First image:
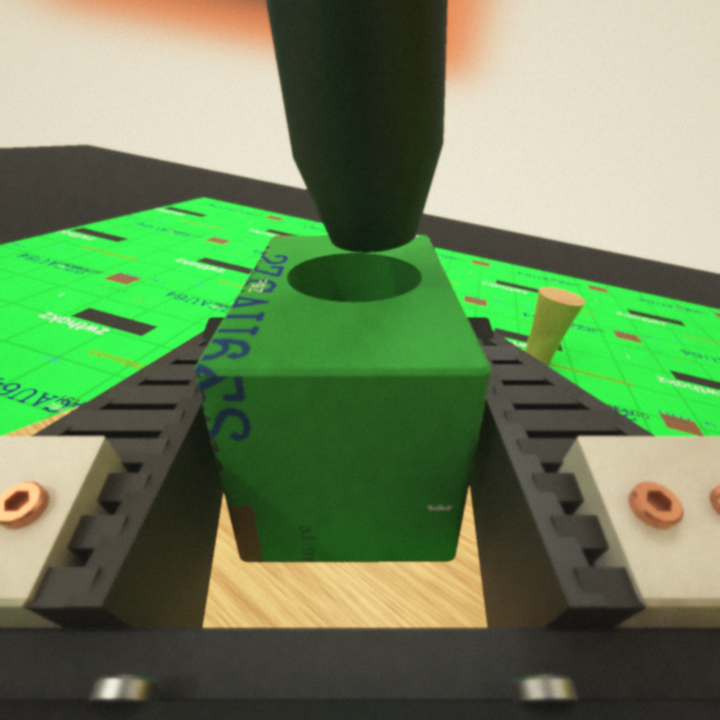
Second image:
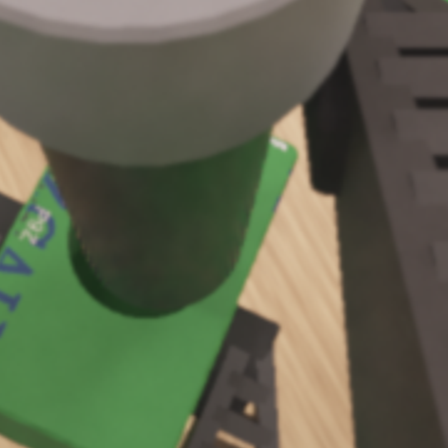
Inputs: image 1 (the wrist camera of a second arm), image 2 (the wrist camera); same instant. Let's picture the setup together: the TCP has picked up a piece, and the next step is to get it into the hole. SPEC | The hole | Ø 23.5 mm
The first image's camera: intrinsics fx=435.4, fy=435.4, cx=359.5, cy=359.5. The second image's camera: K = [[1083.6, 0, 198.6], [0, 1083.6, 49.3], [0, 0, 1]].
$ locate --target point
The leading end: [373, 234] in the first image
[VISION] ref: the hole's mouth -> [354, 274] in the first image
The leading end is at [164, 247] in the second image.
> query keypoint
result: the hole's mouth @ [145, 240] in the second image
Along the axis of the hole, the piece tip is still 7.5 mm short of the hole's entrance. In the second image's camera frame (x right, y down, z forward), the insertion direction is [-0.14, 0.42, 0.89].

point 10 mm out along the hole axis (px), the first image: [354, 215]
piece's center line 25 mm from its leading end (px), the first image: [359, 44]
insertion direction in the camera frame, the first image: [0.00, 0.85, 0.53]
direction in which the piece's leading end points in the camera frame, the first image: [0.09, 0.79, 0.61]
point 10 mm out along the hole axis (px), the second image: [152, 221]
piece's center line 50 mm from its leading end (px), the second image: [157, 146]
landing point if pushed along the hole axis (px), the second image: [159, 260]
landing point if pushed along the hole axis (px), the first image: [372, 278]
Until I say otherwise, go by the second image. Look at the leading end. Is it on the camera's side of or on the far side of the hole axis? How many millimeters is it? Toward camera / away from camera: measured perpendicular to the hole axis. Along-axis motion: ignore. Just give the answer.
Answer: camera's side, 2.1 mm
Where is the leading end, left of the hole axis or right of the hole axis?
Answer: right
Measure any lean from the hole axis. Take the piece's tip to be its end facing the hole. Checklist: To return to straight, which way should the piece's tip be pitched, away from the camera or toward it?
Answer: The tip should be pitched 6° toward the camera.
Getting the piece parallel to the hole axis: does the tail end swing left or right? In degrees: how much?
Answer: right, 5°
